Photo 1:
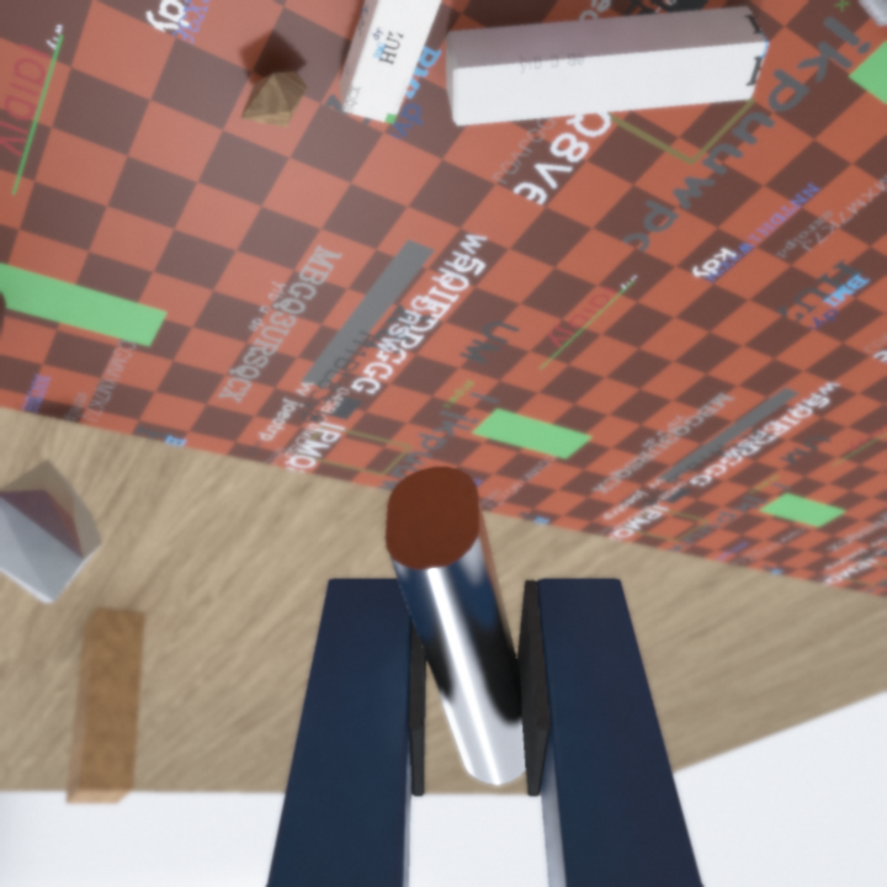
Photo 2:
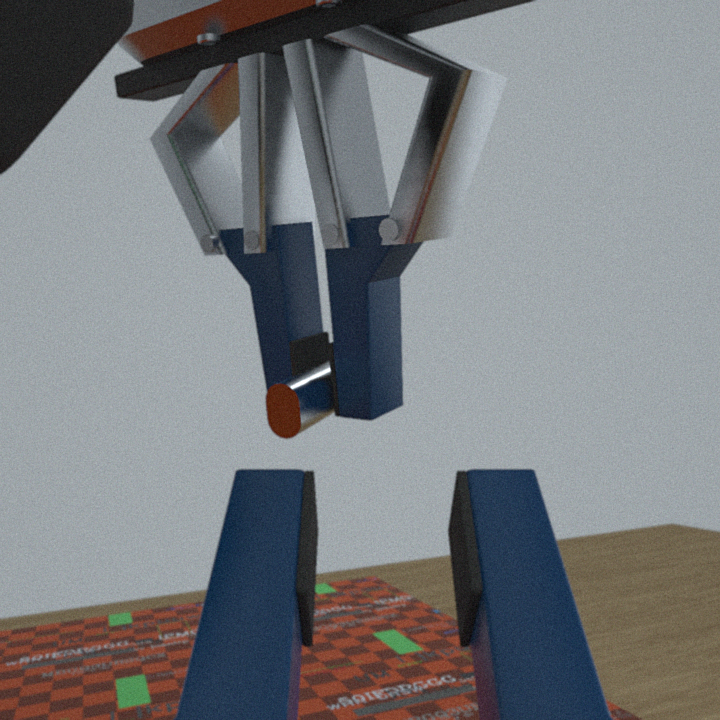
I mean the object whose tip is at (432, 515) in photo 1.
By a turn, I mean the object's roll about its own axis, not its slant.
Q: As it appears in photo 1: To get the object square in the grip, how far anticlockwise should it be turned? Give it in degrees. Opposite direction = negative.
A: 0
